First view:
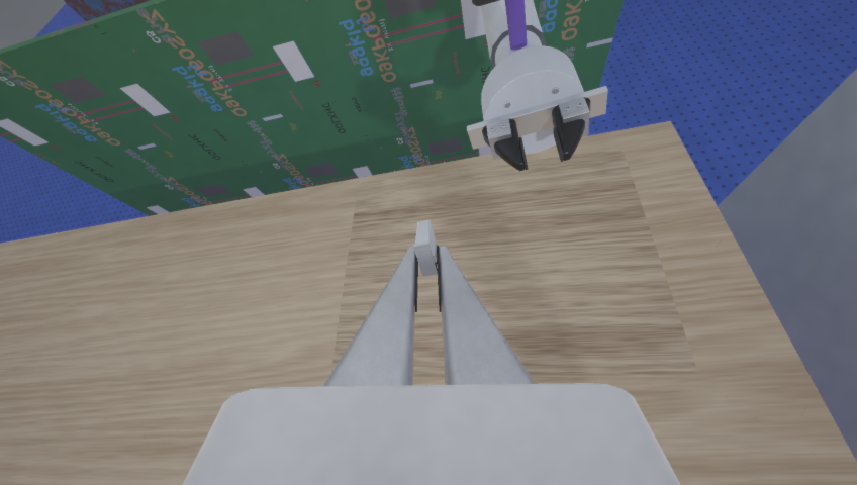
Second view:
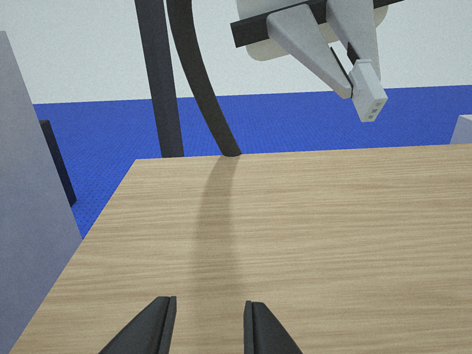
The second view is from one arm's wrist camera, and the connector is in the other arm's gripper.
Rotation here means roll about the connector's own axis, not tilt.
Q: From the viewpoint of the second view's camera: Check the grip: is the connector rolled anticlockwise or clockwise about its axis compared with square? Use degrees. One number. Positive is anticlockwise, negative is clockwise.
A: -14
